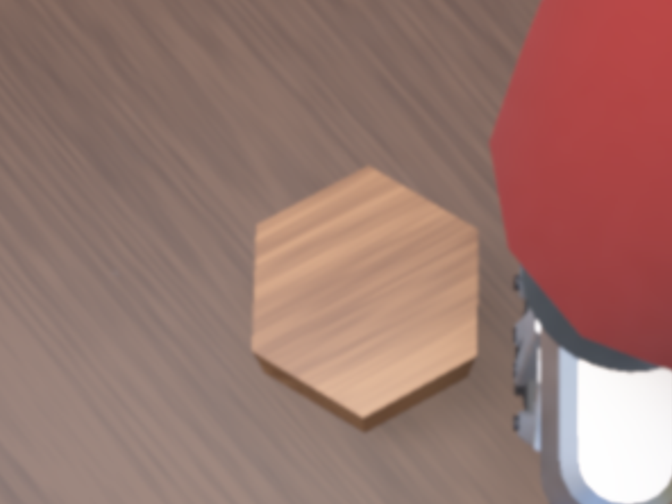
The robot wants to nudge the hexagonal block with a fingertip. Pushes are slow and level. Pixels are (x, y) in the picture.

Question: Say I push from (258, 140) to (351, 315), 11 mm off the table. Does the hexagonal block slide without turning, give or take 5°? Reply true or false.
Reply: false

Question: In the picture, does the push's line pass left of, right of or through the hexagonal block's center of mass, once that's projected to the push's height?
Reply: Left of it
